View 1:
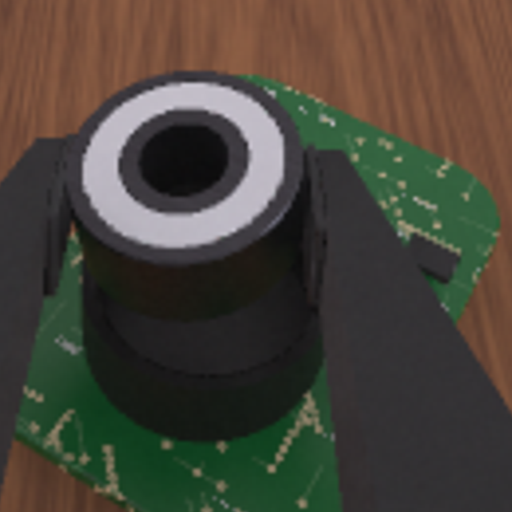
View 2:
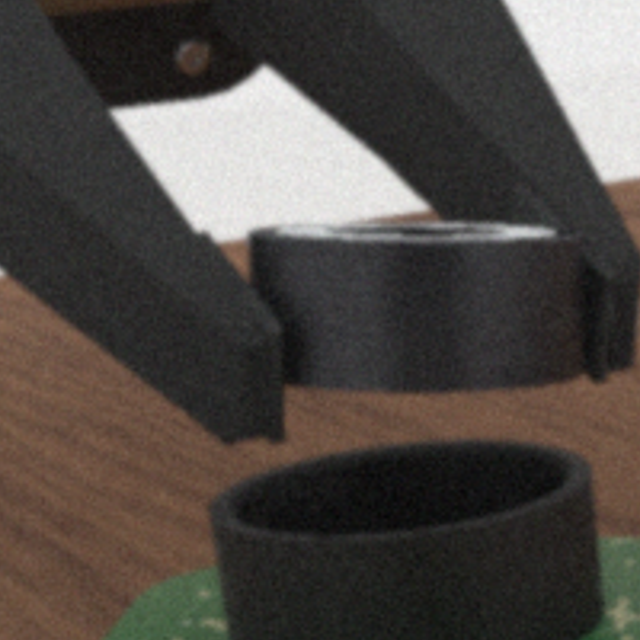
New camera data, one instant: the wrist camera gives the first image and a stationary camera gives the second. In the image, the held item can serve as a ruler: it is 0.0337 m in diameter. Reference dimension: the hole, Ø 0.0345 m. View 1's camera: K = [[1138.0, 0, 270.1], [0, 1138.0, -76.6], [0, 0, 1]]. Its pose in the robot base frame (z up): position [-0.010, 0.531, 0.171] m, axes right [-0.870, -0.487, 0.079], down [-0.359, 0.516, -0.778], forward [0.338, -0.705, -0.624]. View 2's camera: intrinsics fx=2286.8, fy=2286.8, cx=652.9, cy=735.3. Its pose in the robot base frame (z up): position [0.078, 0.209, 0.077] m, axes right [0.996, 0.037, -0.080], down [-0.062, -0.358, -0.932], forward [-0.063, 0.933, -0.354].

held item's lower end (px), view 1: [193, 218]
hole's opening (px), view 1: [210, 267]
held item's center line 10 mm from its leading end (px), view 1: [186, 177]
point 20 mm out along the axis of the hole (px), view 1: [216, 186]
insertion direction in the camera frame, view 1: [-0.08, 0.78, 0.62]
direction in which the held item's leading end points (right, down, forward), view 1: [0.05, 0.75, 0.66]
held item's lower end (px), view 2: [418, 373]
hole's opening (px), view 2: [401, 486]
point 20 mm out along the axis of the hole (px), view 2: [377, 293]
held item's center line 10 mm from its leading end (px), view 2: [416, 273]
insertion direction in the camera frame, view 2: [0.08, 0.93, 0.35]
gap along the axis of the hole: 11.5 mm
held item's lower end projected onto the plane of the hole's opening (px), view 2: [431, 481]
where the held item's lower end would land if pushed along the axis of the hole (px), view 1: [190, 263]
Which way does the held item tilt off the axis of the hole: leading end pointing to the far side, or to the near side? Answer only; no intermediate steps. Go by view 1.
far side
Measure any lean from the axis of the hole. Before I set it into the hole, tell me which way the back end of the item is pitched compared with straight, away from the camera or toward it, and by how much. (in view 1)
Toward the camera by 2°
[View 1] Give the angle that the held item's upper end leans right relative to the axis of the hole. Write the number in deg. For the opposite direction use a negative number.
-7
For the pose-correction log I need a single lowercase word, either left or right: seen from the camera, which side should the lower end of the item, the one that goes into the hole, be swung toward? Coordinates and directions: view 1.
left
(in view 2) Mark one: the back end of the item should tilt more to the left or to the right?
left
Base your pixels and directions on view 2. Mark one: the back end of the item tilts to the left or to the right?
right
